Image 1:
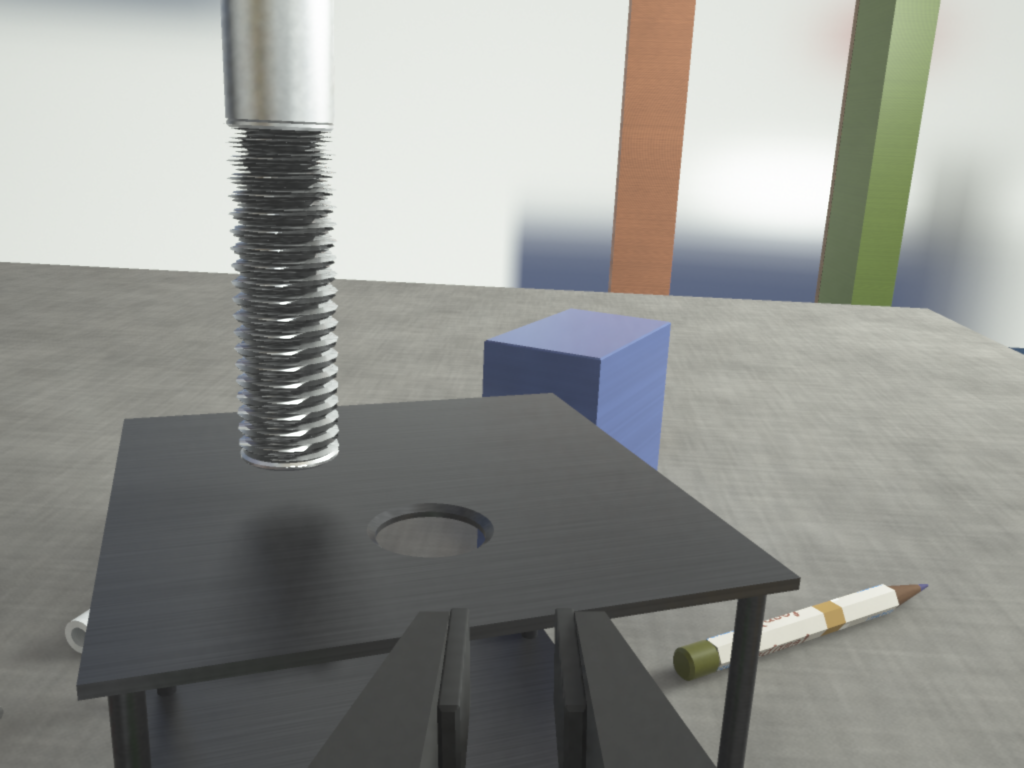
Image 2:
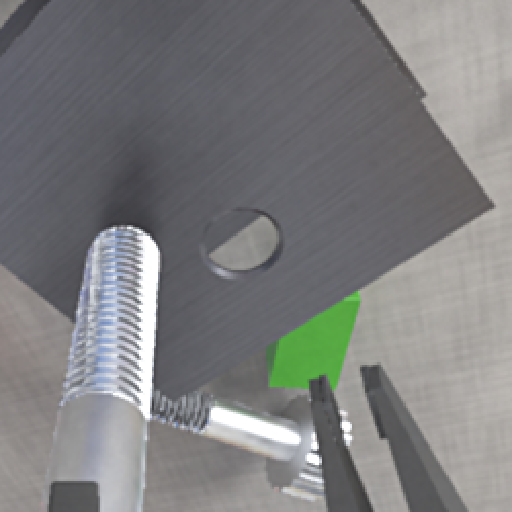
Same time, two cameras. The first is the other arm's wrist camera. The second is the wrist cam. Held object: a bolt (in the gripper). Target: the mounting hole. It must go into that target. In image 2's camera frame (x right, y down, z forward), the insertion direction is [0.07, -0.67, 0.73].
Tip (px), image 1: [290, 454]
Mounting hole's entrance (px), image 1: [430, 528]
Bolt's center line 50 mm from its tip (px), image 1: [283, 203]
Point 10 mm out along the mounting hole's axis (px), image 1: [431, 479]
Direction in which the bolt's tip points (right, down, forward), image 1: [-0.04, 0.96, 0.28]
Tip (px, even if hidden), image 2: [124, 255]
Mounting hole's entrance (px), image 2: [241, 244]
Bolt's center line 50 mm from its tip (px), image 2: [108, 377]
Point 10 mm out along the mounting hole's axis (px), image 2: [243, 264]
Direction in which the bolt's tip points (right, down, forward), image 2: [0.07, -0.67, 0.73]
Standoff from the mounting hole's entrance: 8.4 mm
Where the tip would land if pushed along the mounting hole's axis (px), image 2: [126, 239]
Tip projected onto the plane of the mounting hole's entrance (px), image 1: [291, 493]

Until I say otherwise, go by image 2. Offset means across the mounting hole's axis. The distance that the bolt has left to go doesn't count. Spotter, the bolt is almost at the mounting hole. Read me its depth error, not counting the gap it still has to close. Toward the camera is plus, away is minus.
+1.7 mm
